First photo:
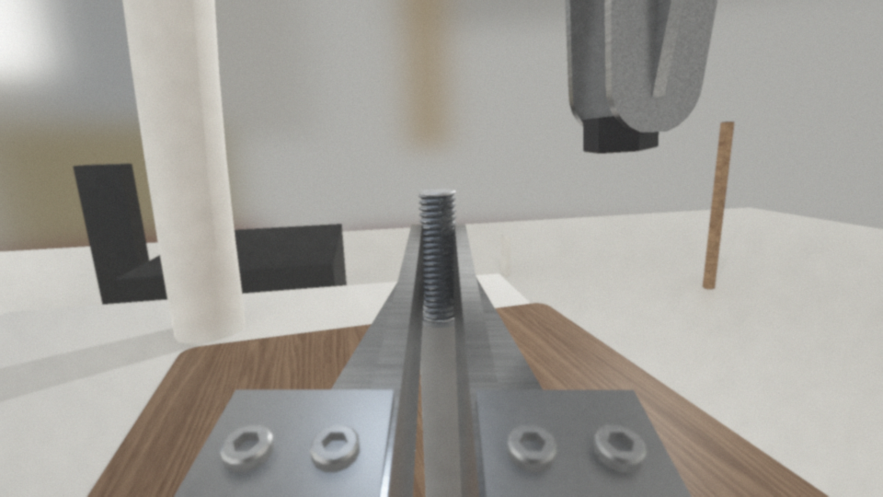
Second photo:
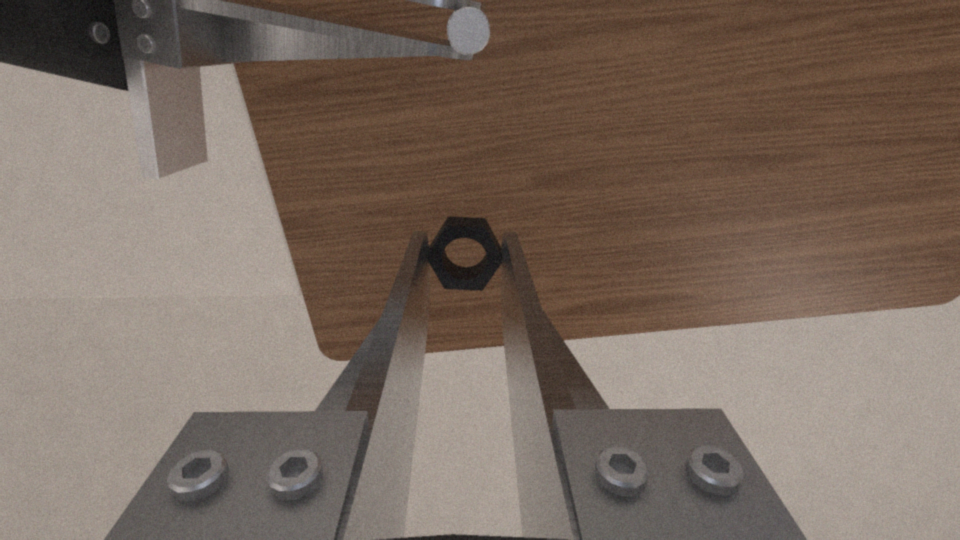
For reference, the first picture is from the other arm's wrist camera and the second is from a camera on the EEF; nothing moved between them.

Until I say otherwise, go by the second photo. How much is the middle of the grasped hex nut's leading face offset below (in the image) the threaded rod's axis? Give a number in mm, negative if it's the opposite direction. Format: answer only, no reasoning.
49
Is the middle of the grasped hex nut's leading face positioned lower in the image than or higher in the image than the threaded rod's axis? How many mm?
Lower, 49 mm
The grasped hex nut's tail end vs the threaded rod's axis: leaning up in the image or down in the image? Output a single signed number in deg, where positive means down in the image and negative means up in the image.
-5
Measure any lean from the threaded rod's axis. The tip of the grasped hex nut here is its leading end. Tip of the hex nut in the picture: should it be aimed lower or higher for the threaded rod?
higher
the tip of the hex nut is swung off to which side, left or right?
right
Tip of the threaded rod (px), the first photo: [437, 190]
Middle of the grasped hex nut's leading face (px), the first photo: [619, 149]
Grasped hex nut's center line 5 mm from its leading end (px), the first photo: [619, 130]
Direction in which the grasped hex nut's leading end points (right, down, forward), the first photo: [0.10, 0.96, 0.27]
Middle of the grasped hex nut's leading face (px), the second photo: [465, 247]
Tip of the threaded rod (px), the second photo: [468, 31]
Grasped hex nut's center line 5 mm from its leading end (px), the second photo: [465, 254]
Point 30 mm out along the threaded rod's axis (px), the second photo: [468, 33]
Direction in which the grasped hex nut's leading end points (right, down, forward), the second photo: [0.01, -0.38, 0.93]
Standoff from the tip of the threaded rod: 9 mm
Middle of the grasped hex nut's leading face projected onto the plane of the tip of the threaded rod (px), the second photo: [465, 234]
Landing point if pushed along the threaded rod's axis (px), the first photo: [617, 182]
